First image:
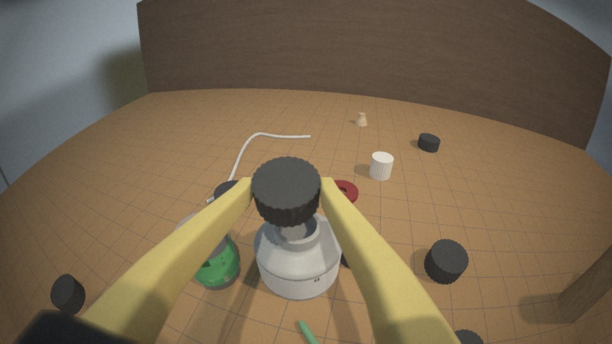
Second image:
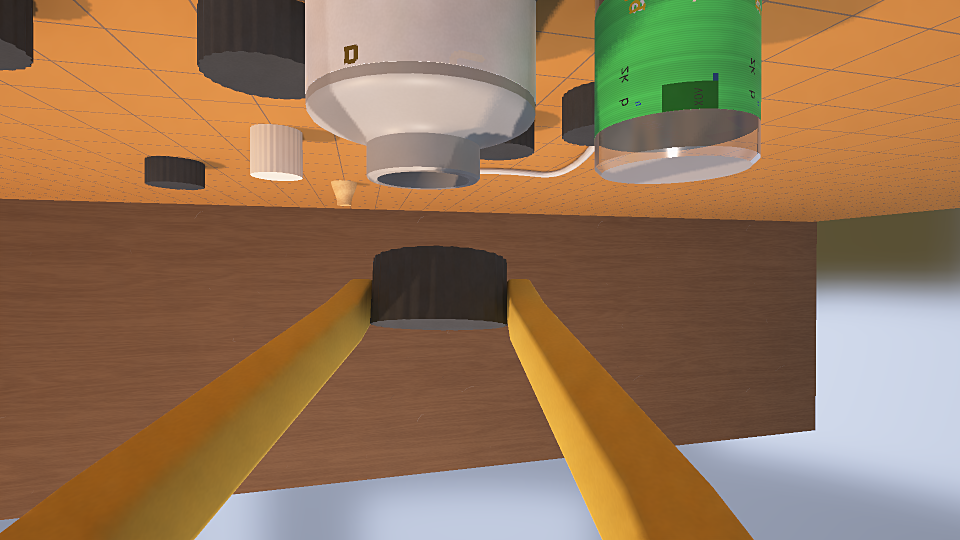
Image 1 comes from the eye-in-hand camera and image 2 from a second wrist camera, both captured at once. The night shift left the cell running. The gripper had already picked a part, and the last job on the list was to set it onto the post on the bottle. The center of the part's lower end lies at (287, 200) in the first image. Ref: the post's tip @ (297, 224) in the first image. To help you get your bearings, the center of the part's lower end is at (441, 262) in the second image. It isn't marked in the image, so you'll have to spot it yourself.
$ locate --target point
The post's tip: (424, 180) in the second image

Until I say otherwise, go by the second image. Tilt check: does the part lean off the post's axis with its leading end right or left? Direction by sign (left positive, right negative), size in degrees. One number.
-2

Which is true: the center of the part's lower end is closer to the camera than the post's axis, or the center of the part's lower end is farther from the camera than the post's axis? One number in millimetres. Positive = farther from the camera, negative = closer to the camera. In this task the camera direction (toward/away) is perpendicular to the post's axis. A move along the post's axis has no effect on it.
-3.2

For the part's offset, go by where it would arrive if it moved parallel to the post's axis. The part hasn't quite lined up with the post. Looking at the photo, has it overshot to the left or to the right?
It has overshot to the right.

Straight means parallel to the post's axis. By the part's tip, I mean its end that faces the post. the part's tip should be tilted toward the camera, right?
yes

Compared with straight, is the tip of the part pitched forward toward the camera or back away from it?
The tip is pitched back away from the camera.
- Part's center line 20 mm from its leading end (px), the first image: (285, 180)
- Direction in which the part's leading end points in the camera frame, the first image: [-0.01, 0.69, 0.73]
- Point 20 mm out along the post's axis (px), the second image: (424, 242)
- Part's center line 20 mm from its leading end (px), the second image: (439, 325)
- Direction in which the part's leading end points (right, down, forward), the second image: [0.01, -0.98, 0.20]
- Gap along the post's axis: 26.3 mm
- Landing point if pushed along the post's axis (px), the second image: (440, 179)
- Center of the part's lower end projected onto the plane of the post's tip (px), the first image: (289, 226)

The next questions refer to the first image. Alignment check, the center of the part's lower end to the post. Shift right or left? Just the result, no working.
Right

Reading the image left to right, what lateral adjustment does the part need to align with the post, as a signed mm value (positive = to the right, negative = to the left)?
+5.9 mm
